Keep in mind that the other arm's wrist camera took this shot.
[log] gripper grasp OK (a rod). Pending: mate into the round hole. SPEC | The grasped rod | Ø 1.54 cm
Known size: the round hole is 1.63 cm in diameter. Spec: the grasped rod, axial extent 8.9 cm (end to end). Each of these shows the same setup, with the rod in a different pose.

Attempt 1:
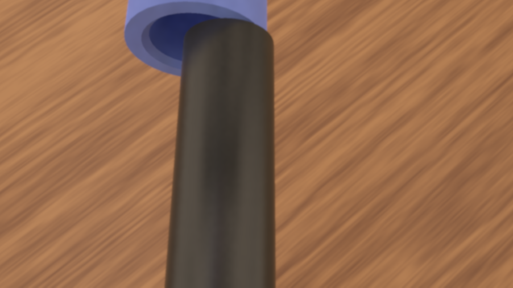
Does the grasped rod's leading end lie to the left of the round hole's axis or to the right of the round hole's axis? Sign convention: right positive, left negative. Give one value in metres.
0.0054

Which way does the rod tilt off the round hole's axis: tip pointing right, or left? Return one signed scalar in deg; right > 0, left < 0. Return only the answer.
0.0

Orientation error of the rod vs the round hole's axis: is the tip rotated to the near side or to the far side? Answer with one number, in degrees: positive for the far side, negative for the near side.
0.3

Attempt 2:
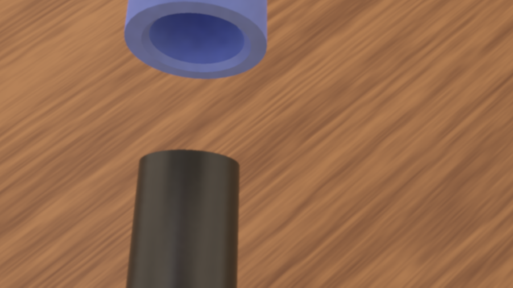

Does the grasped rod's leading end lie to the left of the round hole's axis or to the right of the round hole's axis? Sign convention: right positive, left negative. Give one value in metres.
0.0001

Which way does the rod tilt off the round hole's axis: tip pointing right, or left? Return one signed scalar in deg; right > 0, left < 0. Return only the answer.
0.0

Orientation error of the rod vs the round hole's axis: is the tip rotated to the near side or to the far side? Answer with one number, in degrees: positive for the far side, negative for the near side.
0.0

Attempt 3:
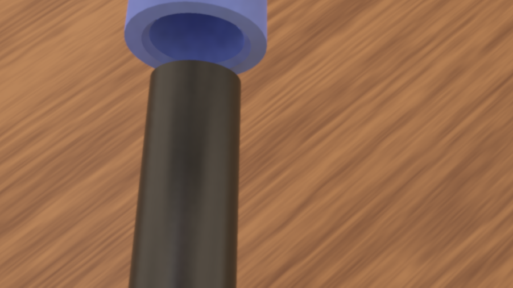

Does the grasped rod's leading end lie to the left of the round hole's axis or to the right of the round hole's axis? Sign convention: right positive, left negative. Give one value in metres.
0.0003

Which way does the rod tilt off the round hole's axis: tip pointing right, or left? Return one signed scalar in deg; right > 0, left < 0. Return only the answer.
0.0

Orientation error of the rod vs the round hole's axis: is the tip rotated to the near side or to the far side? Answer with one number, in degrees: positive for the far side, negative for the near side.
0.0
